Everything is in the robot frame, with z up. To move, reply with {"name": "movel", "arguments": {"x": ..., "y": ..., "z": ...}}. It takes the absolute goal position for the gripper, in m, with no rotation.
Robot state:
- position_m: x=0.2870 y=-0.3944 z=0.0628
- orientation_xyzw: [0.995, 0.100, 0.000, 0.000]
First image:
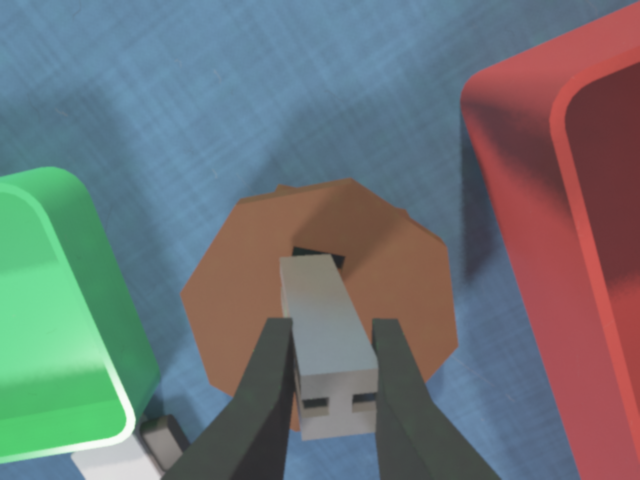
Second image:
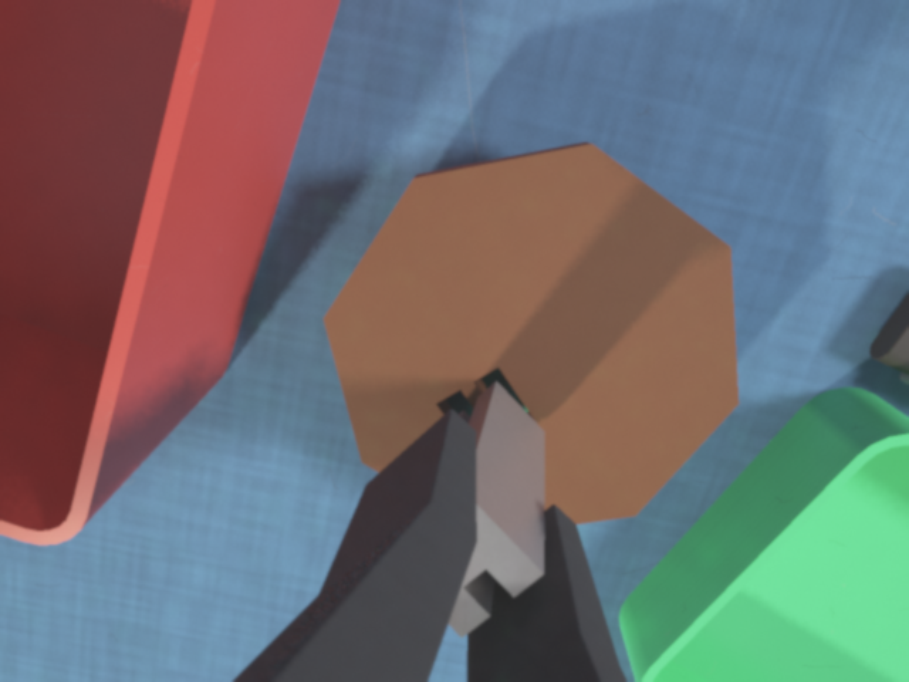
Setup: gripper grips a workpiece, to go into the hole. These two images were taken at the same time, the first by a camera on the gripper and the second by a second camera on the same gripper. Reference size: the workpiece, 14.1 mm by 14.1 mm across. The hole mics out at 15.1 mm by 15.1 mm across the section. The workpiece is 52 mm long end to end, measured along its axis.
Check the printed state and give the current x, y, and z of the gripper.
x=0.2870 y=-0.3944 z=0.0628
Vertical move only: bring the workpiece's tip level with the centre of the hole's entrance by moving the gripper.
{"name": "movel", "arguments": {"x": 0.2870, "y": -0.3944, "z": 0.0599}}
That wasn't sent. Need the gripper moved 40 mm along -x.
{"name": "movel", "arguments": {"x": 0.2470, "y": -0.3944, "z": 0.0628}}
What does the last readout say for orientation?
[0.995, 0.100, 0.000, 0.000]
